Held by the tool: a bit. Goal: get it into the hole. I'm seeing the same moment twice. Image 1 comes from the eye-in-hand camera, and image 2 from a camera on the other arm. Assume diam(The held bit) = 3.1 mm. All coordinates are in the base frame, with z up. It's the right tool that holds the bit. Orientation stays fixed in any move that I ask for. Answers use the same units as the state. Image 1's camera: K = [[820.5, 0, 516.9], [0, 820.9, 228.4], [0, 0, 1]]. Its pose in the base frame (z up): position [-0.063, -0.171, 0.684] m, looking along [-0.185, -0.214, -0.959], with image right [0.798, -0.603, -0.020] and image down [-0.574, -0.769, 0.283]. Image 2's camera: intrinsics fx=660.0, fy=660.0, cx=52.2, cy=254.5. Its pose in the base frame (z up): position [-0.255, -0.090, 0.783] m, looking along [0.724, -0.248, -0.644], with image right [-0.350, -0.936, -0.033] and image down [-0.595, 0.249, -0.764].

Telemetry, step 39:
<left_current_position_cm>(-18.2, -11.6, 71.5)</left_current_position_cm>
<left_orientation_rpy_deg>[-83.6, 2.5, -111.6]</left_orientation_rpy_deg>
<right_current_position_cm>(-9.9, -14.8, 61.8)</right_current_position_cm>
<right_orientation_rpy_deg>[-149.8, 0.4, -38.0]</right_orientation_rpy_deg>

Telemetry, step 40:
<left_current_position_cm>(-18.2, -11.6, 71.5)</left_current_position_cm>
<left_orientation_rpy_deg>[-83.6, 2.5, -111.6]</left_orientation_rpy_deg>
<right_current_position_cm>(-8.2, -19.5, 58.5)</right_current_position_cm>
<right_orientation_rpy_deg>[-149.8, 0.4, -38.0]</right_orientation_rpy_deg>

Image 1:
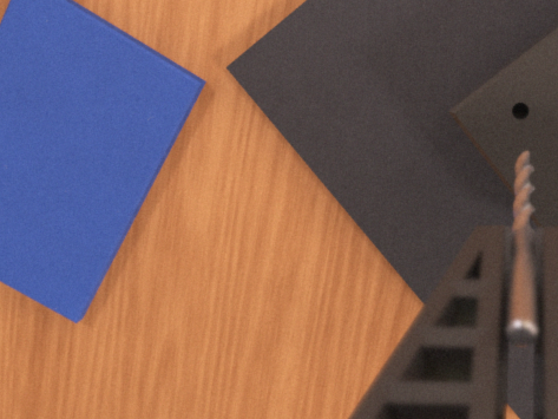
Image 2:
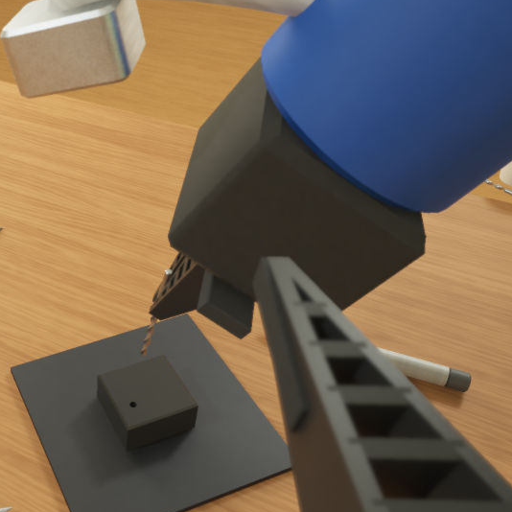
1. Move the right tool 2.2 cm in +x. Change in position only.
(2.2, 0.0, 0.0)
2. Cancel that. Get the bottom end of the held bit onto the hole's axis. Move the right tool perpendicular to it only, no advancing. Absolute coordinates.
(-8.2, -19.2, 58.5)
